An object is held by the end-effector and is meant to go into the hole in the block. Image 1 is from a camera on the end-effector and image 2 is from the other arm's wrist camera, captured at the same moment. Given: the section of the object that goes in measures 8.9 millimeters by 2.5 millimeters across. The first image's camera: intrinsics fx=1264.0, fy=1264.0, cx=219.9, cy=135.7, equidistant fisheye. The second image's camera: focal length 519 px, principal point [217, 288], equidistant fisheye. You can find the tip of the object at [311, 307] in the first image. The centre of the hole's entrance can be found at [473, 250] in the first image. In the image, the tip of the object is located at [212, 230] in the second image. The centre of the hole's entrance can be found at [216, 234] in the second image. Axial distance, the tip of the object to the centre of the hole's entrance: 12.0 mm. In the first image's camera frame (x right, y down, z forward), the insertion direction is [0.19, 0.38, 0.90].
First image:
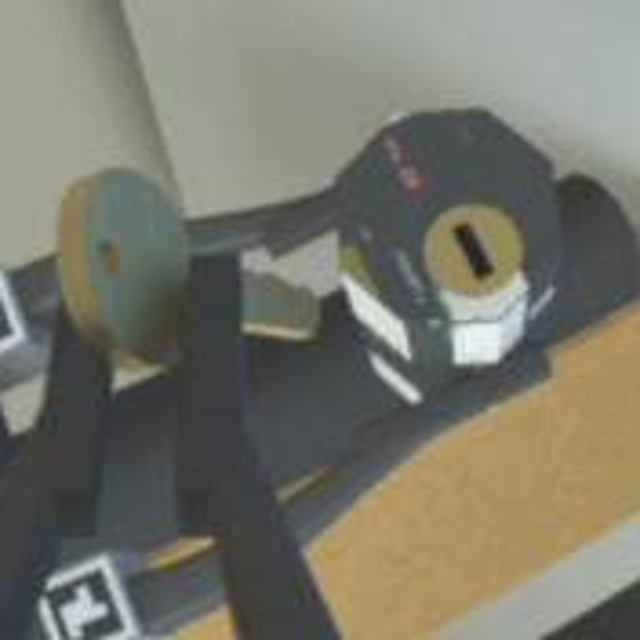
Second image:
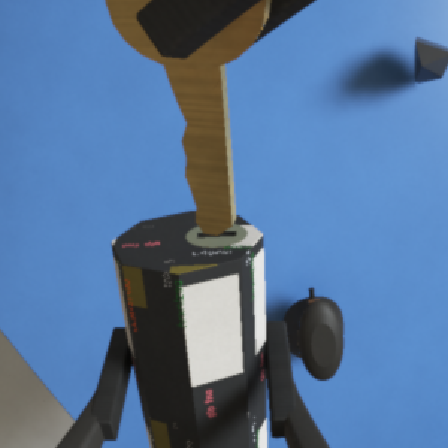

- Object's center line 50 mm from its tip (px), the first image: [106, 264]
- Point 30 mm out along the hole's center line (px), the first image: [472, 182]
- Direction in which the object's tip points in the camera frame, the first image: [0.51, 0.21, 0.84]
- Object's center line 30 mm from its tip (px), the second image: [195, 86]
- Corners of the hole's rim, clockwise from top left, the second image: [197, 233], [236, 231], [236, 236], [196, 238]
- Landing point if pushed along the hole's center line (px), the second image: [216, 286]
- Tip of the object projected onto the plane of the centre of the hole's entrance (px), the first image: [321, 327]
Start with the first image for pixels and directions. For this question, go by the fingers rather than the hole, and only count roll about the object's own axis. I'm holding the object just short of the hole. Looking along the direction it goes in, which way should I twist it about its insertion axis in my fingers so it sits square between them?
Clockwise
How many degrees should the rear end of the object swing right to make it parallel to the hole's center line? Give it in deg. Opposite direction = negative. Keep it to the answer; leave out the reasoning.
21
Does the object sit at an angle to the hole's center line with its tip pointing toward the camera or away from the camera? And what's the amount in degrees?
Away, 5°
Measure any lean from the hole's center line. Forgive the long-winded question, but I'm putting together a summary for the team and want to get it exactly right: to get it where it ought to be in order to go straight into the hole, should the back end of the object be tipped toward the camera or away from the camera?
Away
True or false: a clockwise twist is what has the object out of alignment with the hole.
True
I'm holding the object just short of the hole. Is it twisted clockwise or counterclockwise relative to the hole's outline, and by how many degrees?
Clockwise, 17 degrees.
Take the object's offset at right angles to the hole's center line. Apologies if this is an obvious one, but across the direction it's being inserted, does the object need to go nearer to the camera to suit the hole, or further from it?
further
